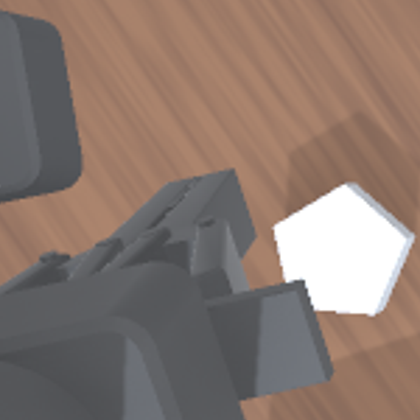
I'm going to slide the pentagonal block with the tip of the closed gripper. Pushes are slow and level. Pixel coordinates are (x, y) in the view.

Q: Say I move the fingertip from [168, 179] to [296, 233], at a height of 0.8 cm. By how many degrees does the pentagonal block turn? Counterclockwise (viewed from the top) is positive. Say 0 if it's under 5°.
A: 0
